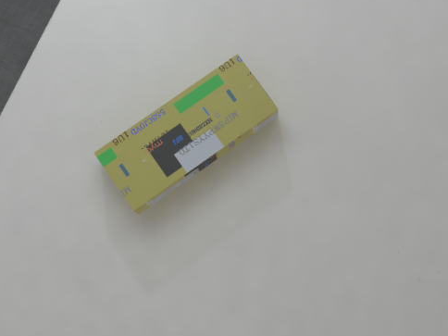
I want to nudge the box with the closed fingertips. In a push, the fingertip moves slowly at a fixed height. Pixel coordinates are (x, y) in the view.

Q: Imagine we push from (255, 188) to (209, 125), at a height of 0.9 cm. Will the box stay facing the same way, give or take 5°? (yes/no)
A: no
